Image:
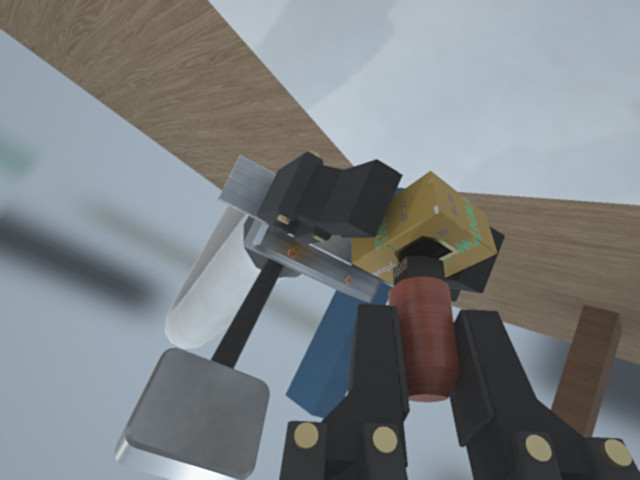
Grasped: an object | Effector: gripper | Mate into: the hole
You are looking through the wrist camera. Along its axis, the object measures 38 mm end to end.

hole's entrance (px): (422, 253)
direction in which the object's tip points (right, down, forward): [0.07, -0.85, 0.53]
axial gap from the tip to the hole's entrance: 1.6 mm
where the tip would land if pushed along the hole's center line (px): (415, 261)

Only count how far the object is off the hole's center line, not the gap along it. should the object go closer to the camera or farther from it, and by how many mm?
closer to the camera, 3.5 mm

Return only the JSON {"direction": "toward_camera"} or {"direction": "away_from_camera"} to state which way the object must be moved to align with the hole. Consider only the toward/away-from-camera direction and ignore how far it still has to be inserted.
{"direction": "toward_camera"}

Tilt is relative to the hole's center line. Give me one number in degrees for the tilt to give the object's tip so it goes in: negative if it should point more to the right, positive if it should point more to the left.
+2°

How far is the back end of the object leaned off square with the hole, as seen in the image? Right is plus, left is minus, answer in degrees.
-2°

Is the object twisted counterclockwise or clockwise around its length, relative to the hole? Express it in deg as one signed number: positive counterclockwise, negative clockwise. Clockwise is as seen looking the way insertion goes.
21

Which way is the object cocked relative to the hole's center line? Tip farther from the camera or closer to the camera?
closer

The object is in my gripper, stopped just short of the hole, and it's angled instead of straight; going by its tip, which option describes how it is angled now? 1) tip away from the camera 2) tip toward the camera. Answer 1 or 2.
2
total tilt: 7 degrees
